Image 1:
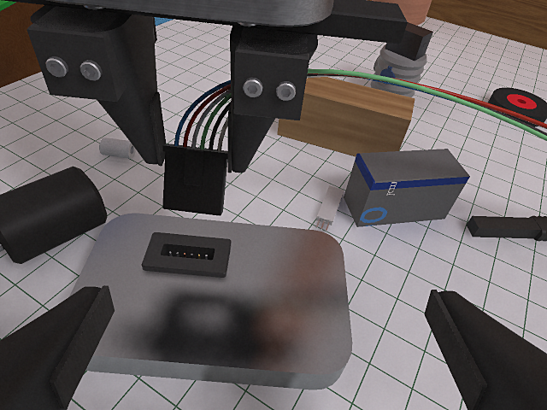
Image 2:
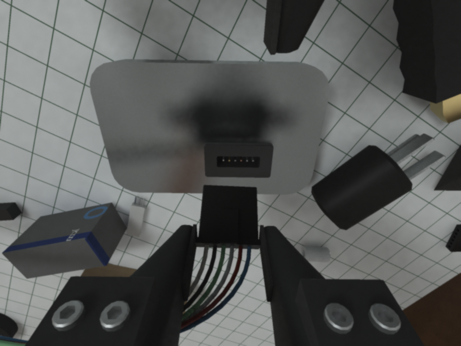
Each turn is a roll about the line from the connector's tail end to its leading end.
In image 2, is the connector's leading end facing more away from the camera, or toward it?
away
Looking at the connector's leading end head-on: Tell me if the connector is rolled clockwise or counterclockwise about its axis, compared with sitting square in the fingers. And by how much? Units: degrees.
counterclockwise, 1.5°
